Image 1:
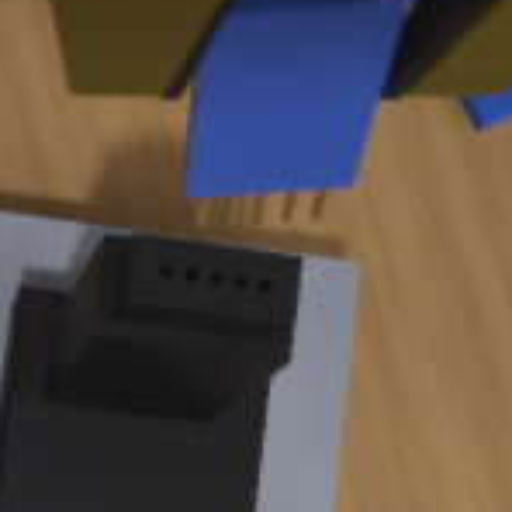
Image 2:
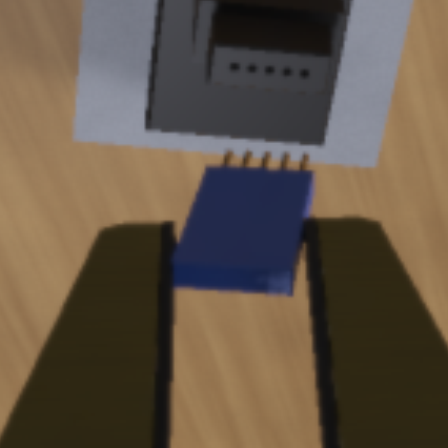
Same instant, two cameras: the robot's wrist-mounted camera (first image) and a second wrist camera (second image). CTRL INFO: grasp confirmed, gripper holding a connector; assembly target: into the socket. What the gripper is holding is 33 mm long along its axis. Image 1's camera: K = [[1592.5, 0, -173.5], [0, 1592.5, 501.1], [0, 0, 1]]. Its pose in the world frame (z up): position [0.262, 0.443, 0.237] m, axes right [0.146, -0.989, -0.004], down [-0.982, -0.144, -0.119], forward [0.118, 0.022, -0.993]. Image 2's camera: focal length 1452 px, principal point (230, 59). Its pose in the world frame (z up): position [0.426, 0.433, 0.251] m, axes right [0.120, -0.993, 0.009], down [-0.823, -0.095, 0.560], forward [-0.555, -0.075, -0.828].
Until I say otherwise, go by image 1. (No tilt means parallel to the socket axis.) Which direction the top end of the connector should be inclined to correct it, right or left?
It should be inclined to the right.

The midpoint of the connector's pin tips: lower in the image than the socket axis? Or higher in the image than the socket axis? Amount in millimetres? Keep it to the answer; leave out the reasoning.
Higher, 0.1 mm

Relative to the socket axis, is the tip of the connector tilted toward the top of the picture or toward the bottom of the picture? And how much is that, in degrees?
Down, 12.5°

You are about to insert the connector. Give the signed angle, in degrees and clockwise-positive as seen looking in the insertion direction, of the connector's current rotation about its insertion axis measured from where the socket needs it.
-8.4°

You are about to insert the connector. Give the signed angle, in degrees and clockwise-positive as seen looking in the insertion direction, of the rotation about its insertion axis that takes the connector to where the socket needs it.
+8.4°
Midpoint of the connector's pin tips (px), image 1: (258, 219)
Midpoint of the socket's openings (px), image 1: (215, 277)
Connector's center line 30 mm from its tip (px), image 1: (299, 13)
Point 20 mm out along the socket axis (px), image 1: (269, 219)
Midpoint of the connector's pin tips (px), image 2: (267, 154)
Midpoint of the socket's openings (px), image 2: (269, 70)
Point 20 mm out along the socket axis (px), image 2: (274, 156)
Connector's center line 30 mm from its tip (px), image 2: (234, 267)
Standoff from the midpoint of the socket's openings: 19.8 mm
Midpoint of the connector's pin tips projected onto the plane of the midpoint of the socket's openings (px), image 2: (263, 70)
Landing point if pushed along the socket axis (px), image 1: (206, 276)
